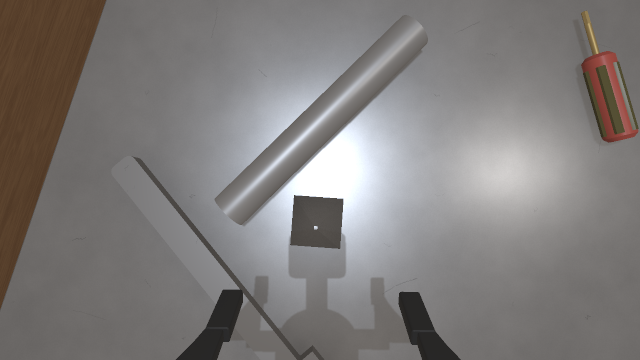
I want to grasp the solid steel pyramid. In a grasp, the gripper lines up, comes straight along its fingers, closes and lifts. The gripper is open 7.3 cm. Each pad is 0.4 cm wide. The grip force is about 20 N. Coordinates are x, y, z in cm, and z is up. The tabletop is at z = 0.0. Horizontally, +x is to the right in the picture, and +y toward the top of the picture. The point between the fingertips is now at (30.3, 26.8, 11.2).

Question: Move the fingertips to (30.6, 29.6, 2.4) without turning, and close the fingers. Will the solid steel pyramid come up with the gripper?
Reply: Yes
